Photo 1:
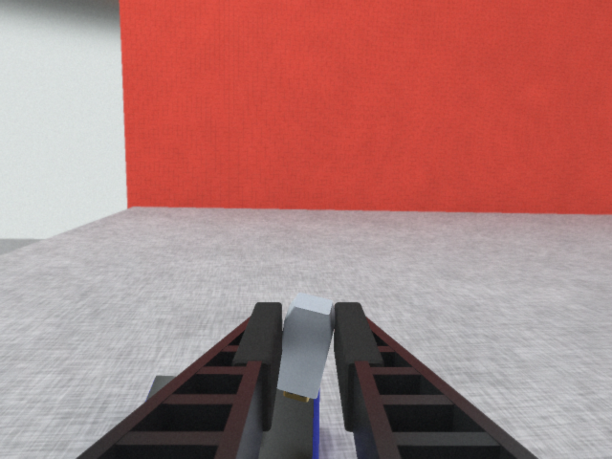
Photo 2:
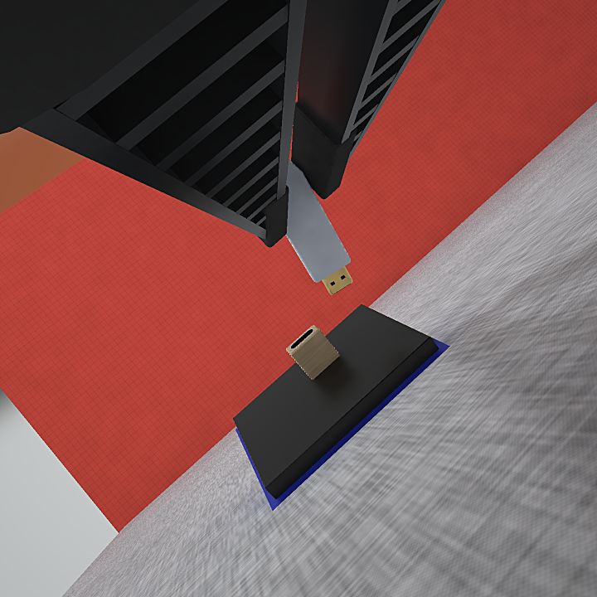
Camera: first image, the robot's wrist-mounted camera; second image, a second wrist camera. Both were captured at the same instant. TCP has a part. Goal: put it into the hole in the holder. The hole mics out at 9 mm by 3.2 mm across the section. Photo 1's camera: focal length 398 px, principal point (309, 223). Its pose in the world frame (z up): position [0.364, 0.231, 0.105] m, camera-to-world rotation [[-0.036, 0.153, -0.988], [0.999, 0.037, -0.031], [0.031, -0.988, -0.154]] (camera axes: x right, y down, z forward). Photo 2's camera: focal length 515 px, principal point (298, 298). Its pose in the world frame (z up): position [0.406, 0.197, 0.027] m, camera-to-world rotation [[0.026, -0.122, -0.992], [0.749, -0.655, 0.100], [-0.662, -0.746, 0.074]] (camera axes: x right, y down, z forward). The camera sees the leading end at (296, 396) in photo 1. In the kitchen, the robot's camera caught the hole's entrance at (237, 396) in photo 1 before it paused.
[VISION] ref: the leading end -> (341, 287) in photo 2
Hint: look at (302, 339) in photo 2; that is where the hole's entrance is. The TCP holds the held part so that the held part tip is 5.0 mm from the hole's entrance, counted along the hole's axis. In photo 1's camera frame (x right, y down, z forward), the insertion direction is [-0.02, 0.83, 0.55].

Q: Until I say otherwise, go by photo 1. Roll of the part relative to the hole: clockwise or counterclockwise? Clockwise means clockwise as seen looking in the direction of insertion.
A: clockwise
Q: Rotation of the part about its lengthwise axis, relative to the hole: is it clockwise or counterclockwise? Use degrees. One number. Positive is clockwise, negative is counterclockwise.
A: 10
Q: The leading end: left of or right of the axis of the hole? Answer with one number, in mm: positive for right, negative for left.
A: 19
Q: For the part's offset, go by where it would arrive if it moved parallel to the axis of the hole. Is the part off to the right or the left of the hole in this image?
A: The right
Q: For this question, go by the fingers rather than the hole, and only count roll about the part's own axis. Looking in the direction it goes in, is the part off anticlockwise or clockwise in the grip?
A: clockwise
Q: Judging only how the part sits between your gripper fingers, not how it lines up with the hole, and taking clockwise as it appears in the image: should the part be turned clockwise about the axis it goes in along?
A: No
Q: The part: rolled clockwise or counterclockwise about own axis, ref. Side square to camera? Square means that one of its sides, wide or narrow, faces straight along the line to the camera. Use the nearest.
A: clockwise
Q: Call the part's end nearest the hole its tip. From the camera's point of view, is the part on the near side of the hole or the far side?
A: The near side.
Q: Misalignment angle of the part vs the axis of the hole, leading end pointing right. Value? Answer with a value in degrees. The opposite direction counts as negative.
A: -5
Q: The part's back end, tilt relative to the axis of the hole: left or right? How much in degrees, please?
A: right, 5°
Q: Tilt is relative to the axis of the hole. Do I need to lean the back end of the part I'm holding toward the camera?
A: No.
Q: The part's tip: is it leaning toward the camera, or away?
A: away
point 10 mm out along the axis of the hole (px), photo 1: (234, 378)
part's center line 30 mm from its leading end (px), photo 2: (294, 205)
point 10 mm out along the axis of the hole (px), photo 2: (282, 315)
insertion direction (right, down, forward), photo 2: [0.59, 0.73, 0.34]
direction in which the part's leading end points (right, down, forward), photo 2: [0.49, 0.78, 0.38]
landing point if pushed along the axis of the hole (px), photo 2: (350, 299)
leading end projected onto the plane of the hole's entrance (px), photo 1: (296, 405)
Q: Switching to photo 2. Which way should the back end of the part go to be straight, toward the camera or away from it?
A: Away from the camera, by 2°.
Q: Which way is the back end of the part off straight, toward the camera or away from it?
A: Toward the camera, by 2°.
